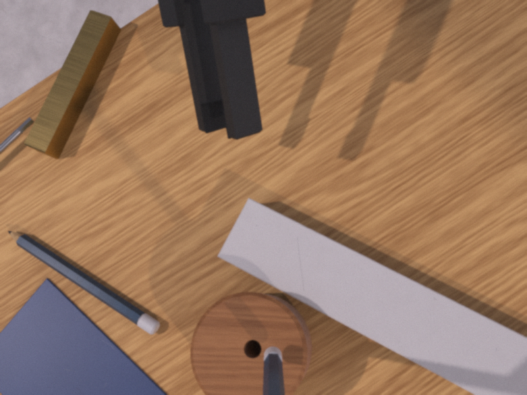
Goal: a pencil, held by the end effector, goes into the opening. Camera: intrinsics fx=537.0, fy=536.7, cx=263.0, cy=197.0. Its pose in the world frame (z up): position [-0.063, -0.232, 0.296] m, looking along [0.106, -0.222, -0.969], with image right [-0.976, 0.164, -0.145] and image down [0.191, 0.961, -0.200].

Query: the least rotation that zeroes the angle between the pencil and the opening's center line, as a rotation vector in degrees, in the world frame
[12, 6, 0]
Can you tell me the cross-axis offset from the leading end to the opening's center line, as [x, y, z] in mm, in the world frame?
[10.1, -3.6, 0.0]
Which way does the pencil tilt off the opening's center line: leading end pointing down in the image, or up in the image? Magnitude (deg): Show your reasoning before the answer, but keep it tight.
Leading end at (272, 354)
50 mm back along its center line: (273, 392)
If it were straight, that would be at (255, 366)
The difference has a component of 26.4 px down in the image
At about 2.91 px/mm, that's 26.4 / 2.91 = 9.1 mm
Its rear end leans asin(9.1 / 50) = 10° that way, so its leading end points up in the image
Answer: 10° up
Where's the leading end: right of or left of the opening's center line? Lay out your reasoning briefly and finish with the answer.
Leading end at (272, 354), opening at (252, 349)
Gap along the axis ≈ 7.4 mm
Pushed straight in, it lands at (274, 353)
Its miss has a component of 22.3 px right
Scale that way ≈ 2.12 px/mm
Offset = 22.3 / 2.12 = 10.5 mm
Answer: right
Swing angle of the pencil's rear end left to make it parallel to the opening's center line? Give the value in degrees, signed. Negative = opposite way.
8
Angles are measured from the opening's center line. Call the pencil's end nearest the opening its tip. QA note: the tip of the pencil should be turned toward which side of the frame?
Right
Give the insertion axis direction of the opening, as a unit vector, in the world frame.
[0.00, 0.00, -1.00]
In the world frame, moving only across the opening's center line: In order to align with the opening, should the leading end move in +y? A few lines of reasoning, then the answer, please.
Move right ≈ -10.5 mm, along [-0.99, 0.17, 0.00]
Move down in the image ≈ -1.9 mm, along [0.17, 0.99, 0.00]
y: -10.5 × 0.17 + -1.9 × 0.99 = -3.7 mm
Answer: no
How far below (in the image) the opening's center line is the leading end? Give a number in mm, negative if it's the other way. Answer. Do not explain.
1.9
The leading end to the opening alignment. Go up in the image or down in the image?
up
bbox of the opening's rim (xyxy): [243, 339, 261, 358]
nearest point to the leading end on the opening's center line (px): (249, 350)
